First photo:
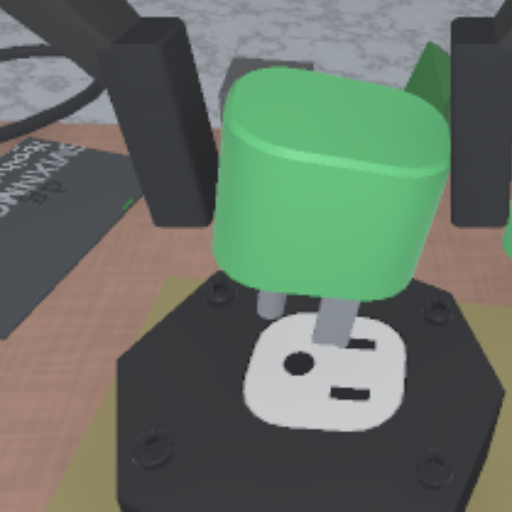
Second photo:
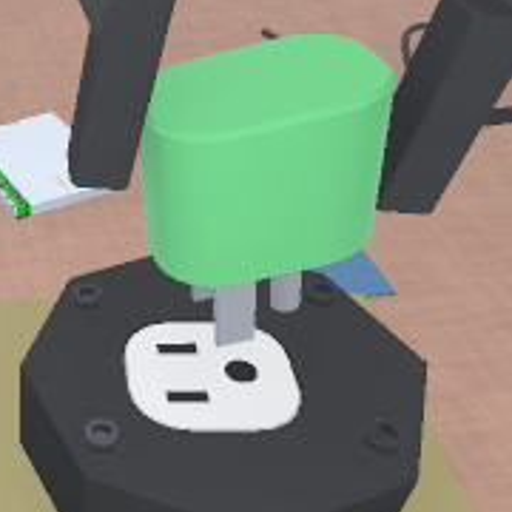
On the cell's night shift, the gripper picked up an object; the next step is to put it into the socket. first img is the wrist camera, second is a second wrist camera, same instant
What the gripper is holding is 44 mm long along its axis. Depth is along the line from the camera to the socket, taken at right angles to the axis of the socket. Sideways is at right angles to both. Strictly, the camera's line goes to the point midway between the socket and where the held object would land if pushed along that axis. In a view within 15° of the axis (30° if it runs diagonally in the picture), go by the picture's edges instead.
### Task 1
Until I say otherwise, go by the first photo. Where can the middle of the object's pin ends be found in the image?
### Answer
x=302, y=314

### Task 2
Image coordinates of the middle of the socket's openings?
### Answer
x=328, y=365

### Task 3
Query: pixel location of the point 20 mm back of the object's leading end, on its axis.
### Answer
x=319, y=235

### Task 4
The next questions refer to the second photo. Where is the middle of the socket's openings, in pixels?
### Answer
x=209, y=371

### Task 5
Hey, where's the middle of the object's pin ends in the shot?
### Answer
x=250, y=312

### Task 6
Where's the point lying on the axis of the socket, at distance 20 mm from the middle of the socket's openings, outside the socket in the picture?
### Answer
x=227, y=291

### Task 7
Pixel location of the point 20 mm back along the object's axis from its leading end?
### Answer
x=253, y=219

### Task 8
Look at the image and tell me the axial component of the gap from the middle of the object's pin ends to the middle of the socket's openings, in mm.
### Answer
14.7

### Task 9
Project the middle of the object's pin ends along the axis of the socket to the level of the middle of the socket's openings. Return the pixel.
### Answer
x=235, y=370

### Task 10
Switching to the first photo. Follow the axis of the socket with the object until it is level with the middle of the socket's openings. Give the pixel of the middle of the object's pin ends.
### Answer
x=303, y=365

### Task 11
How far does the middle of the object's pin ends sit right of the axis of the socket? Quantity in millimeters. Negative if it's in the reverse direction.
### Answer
-4.9

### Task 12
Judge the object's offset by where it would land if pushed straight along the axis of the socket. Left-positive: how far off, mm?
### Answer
4.9 mm

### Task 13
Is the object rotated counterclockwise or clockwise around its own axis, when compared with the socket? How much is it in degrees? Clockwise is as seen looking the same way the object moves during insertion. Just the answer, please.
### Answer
8° counterclockwise

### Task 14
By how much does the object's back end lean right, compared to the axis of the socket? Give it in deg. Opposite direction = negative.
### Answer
+9

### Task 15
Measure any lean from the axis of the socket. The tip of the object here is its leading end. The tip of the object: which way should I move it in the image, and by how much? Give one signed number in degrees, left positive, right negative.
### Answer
-9°
